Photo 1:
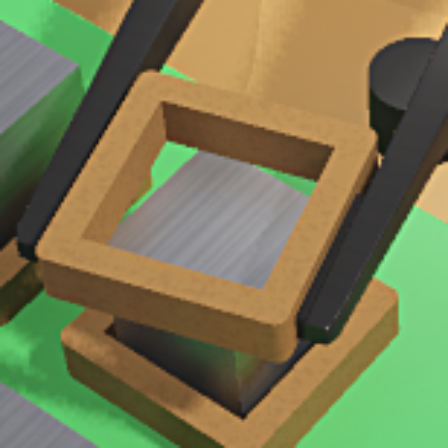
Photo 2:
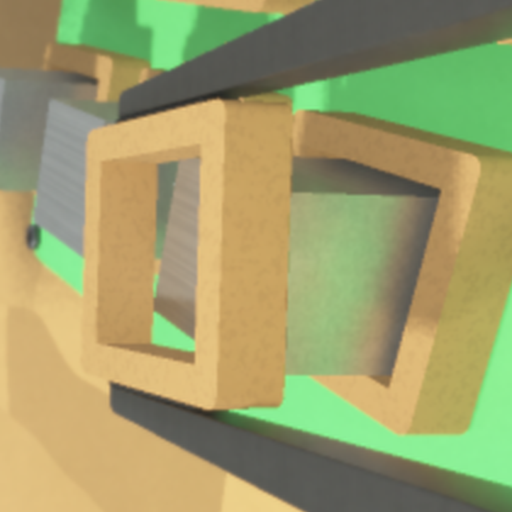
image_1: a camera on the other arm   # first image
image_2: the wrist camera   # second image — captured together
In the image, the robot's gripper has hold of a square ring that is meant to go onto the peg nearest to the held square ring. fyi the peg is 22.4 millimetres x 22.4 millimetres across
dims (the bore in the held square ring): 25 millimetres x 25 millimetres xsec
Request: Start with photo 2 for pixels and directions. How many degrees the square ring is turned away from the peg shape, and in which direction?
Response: 17° counterclockwise

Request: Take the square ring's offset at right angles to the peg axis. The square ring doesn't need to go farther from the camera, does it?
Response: No, it doesn't.
